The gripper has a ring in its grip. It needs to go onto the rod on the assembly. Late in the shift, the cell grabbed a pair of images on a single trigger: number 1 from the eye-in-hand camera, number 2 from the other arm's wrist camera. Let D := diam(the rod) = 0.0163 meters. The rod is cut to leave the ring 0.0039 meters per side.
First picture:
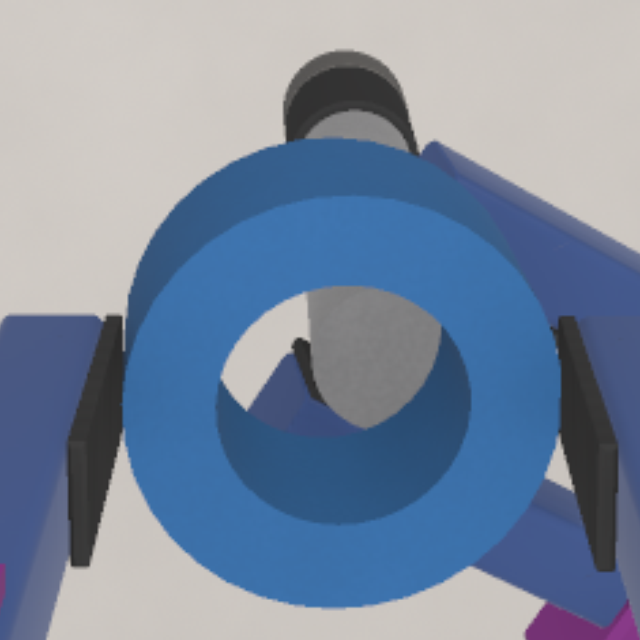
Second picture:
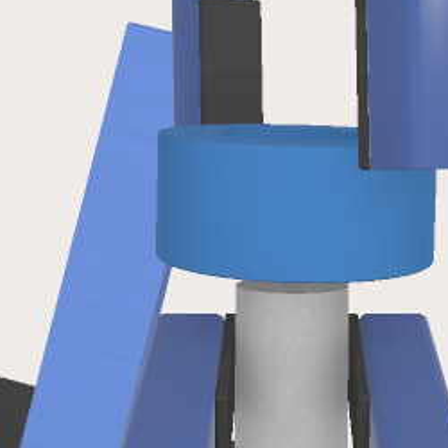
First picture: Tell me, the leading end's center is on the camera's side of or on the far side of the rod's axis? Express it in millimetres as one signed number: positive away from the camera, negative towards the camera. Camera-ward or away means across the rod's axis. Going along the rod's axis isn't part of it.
-6
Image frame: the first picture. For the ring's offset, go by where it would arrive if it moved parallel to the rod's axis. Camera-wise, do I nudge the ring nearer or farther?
farther
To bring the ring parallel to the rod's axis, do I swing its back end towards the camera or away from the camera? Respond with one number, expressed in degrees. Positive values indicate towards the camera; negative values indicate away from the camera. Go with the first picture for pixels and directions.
1
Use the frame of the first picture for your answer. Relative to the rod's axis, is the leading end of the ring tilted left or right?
left
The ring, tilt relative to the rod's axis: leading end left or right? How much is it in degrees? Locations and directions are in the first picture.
3° left
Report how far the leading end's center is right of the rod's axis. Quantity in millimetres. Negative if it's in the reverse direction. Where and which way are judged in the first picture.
-6
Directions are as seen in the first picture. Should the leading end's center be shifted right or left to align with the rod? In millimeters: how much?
6 mm right
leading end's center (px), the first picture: (326, 329)
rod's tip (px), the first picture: (388, 360)
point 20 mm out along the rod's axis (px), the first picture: (403, 444)
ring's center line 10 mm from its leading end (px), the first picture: (335, 369)
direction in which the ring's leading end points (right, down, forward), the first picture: [-0.06, -0.19, 0.98]
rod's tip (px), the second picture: (292, 284)
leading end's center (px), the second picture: (294, 256)
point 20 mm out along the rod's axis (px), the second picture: (293, 145)
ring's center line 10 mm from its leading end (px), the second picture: (296, 190)
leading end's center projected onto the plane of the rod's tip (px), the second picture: (294, 276)
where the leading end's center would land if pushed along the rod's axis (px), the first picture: (324, 318)
